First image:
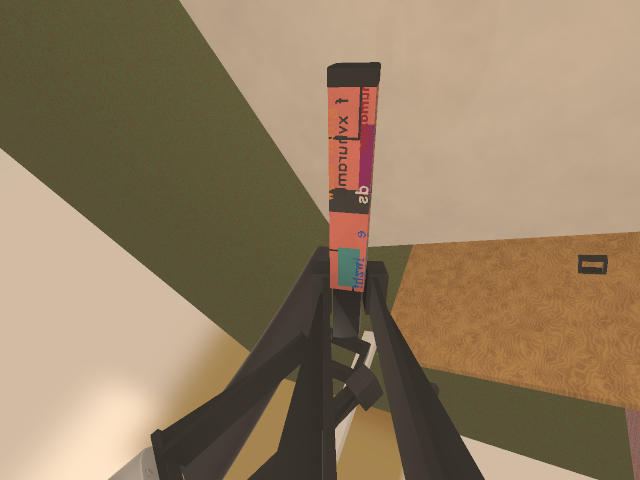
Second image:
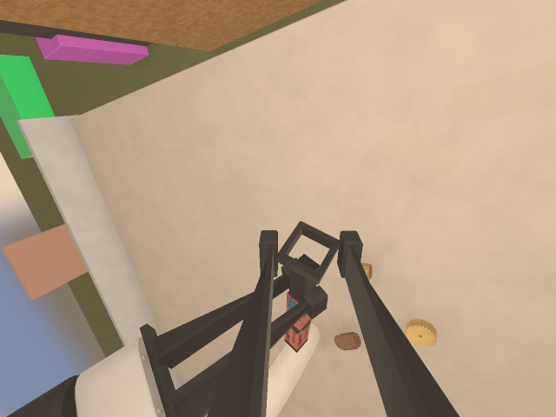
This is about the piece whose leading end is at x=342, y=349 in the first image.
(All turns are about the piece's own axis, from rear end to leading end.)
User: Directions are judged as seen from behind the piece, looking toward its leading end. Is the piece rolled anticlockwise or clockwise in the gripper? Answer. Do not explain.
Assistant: Clockwise

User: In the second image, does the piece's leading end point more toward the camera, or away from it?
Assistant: Away

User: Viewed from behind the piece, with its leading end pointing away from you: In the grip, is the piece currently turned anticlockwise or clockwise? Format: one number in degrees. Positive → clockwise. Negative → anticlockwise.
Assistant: 31

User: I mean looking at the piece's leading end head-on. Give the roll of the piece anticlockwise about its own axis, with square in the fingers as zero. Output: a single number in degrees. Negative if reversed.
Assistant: 31
